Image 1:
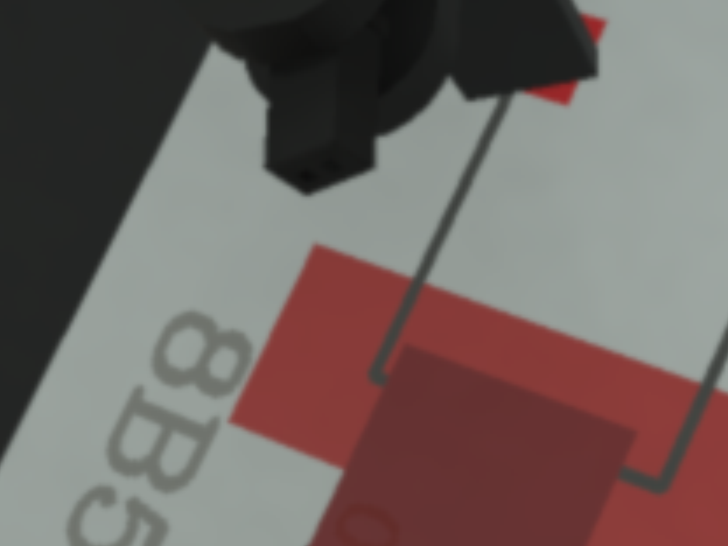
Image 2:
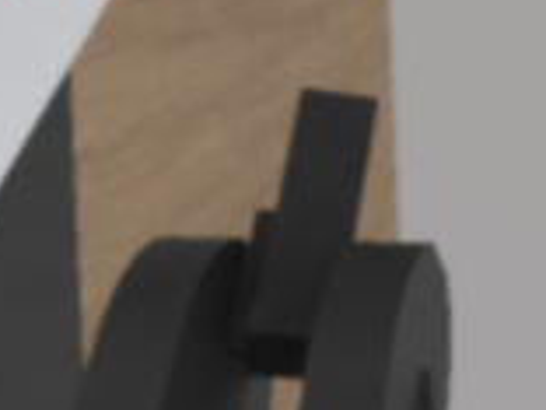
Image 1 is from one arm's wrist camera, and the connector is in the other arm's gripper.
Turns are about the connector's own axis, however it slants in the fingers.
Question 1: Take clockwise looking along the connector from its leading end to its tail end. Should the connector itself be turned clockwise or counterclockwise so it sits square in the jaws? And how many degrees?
clockwise, 15°

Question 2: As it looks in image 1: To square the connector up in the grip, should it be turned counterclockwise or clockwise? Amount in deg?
clockwise, 15°

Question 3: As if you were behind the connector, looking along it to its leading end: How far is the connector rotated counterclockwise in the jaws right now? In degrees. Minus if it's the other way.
-15
